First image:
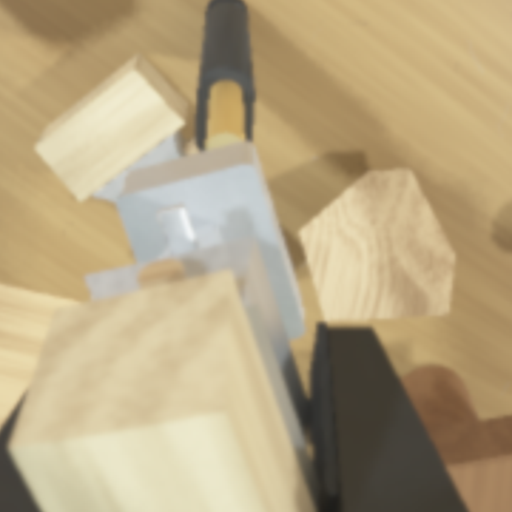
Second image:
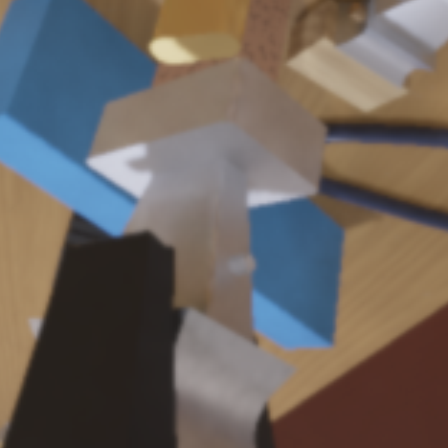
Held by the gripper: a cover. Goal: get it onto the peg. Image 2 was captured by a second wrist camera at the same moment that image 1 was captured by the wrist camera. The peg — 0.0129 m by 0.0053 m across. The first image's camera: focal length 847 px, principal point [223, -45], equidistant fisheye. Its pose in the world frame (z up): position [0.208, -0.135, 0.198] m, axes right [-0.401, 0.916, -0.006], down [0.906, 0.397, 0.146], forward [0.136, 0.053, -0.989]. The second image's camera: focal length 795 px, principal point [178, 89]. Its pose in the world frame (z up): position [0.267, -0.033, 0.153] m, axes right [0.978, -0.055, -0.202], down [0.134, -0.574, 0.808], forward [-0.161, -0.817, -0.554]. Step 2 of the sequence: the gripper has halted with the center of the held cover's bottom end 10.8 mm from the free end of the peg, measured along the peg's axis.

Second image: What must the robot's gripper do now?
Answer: Twist the cover 19° clockwise, as seen from its tail end. Shift the cover 4 mm left and 1 mm farther from the camera. Then guide it straight on.
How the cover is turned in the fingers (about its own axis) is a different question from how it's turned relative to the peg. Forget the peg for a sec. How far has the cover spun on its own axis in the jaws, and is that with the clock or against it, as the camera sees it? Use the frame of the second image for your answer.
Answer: 19 degrees against the clock
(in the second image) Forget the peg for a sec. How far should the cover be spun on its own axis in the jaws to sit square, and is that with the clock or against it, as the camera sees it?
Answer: 19 degrees with the clock
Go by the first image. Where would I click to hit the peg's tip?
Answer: [224, 176]
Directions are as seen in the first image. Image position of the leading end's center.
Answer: [215, 239]
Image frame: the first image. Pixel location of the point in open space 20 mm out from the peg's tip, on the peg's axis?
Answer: [223, 243]
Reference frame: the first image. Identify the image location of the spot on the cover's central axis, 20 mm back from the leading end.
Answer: [210, 318]
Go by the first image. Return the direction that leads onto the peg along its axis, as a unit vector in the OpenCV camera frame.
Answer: [0.01, -0.15, 0.99]
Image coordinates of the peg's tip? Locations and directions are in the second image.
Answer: [194, 48]
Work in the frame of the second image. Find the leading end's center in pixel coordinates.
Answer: [212, 115]
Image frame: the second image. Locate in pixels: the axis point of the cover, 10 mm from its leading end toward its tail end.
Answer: [195, 185]
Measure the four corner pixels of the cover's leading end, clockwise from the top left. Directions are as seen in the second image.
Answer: [102, 103], [244, 53], [331, 129], [188, 164]
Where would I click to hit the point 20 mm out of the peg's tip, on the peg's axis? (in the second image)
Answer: [163, 177]
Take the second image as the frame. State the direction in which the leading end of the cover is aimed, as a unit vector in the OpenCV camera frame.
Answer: [0.23, -0.82, 0.53]
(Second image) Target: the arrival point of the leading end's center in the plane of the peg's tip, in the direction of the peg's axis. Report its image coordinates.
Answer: [227, 49]
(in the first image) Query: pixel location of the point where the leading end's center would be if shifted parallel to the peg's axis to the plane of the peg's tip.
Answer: [216, 204]
